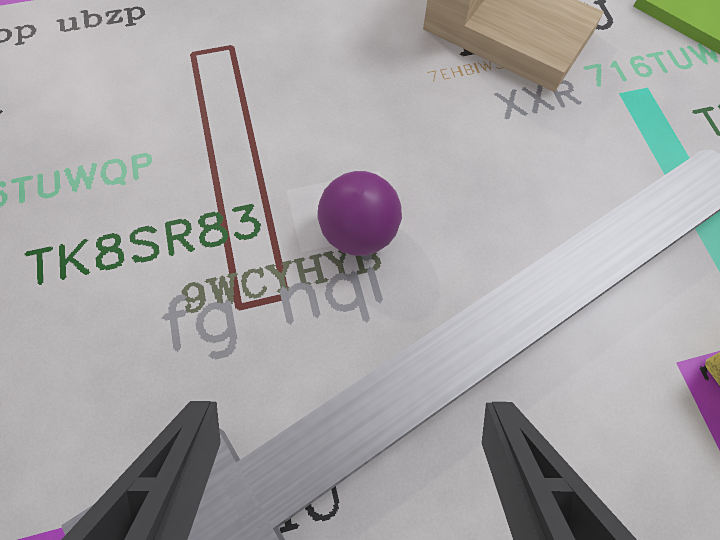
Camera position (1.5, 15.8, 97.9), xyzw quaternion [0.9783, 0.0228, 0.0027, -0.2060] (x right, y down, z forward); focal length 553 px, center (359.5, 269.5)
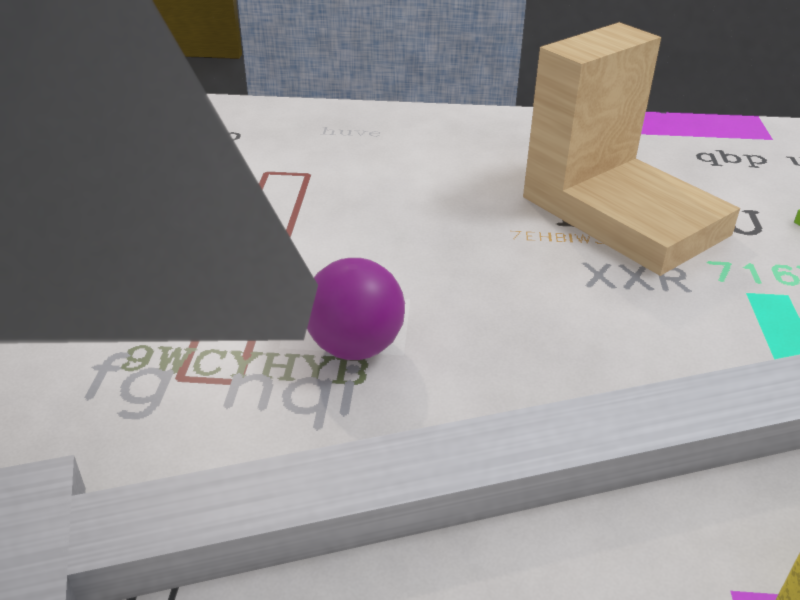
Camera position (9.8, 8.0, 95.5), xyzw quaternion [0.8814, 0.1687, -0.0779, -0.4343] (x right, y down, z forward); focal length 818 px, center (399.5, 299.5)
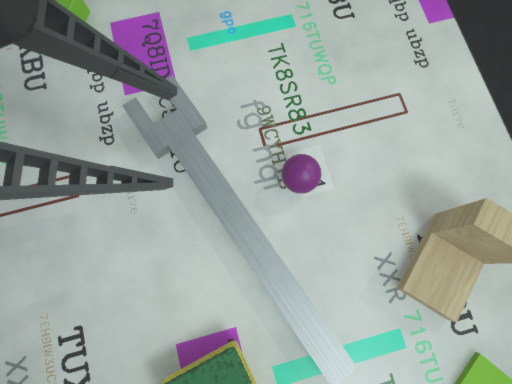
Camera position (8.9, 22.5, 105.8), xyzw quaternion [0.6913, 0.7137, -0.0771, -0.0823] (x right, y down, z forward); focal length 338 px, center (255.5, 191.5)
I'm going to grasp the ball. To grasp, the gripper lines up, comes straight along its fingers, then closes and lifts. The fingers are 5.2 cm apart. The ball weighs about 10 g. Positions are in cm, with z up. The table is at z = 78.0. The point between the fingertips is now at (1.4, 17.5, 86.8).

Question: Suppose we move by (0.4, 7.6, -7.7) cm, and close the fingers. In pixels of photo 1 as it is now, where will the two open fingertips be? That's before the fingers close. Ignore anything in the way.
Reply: (302, 248) and (439, 249)

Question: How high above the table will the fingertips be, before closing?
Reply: 1.1 cm

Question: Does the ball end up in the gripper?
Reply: No.

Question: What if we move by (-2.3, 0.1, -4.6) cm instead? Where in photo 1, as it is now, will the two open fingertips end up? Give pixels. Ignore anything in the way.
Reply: (173, 440) and (364, 440)

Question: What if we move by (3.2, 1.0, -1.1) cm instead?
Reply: (381, 388) and (615, 389)

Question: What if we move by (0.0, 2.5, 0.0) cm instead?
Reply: (235, 304) and (478, 305)

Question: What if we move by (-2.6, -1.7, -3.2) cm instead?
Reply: (127, 512) and (347, 512)
